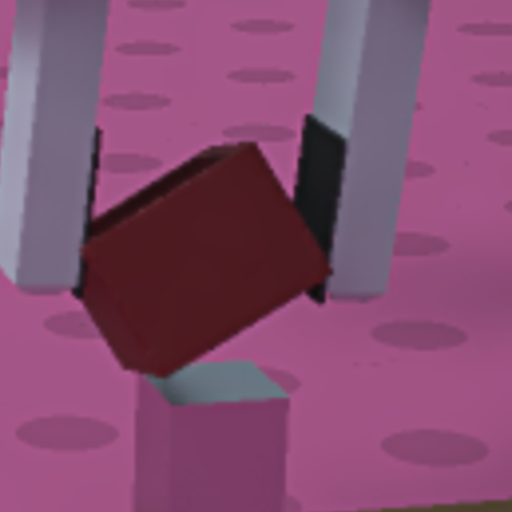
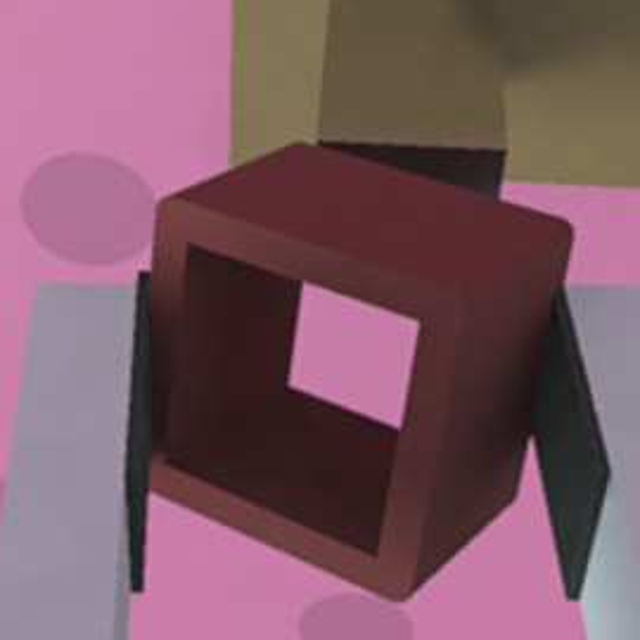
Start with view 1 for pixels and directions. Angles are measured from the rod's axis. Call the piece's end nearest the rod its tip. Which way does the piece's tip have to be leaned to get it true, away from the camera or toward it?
Away
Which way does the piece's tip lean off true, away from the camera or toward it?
Toward
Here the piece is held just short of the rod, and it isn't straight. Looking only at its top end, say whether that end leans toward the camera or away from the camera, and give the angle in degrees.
Away from the camera, 7°
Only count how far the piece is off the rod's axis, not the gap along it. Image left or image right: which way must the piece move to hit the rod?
Image left
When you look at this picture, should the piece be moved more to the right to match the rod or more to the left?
left
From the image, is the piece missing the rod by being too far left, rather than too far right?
No
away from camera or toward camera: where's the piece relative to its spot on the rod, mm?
toward camera, 3 mm
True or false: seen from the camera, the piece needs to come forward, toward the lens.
False
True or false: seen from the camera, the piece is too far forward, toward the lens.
True
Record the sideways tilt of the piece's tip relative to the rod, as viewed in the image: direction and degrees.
Right, 32°
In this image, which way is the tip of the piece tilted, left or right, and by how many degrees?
Right, 32 degrees
